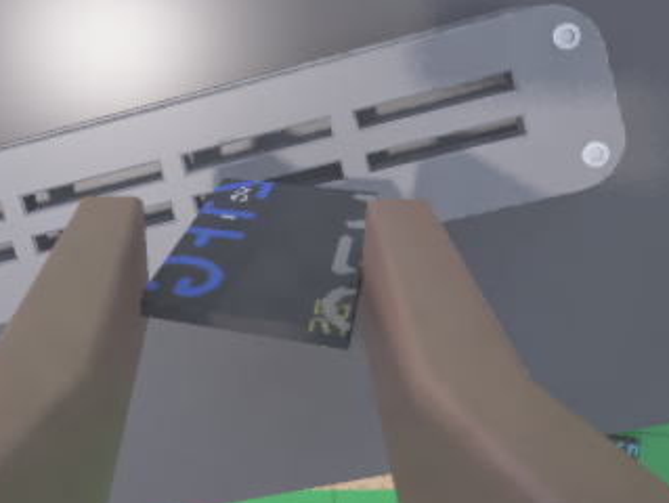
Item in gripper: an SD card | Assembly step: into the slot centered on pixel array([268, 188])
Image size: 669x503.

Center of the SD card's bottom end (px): (298, 190)
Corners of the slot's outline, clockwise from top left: (194, 198), (340, 161), (344, 179), (198, 214)
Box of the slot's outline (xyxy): [194, 161, 344, 214]
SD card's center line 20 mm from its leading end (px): (265, 263)
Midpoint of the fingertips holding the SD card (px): (254, 259)
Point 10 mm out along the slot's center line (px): (263, 206)
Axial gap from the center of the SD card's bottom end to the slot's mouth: 5.3 mm
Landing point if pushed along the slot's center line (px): (299, 181)

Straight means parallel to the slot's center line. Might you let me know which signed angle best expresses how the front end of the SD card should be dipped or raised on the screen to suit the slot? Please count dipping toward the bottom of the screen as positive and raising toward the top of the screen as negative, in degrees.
+12°

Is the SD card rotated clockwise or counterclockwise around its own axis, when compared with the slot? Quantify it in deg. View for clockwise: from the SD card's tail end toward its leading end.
16° clockwise

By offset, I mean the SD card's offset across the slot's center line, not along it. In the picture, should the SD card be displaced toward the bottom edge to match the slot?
Yes

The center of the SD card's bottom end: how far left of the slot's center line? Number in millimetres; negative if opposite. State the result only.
-5.0

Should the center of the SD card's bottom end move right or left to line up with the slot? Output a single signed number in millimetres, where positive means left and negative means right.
5.0

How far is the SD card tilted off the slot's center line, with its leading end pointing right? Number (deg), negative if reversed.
10
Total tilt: 16°
